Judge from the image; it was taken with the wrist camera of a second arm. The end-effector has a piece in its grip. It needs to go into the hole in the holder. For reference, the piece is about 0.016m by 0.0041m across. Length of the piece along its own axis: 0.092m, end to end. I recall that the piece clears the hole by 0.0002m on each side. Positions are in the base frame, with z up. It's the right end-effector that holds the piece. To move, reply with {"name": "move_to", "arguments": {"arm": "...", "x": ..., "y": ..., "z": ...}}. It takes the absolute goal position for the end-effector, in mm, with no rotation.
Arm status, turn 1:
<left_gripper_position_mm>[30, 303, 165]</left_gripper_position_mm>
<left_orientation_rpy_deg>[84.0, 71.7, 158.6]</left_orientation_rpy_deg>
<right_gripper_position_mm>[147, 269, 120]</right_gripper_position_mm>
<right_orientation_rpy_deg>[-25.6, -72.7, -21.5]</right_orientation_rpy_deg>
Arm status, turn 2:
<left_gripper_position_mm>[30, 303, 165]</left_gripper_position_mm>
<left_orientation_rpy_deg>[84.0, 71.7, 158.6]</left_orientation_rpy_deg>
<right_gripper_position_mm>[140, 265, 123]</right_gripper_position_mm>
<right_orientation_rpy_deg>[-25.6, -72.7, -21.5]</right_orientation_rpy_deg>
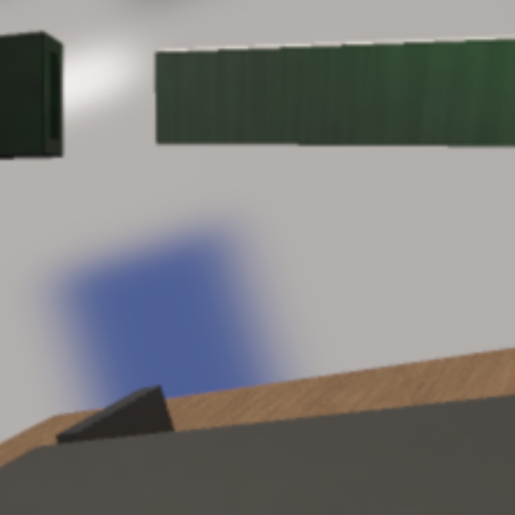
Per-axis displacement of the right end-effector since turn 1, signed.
[-7, -4, 3]

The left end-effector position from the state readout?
[30, 303, 165]
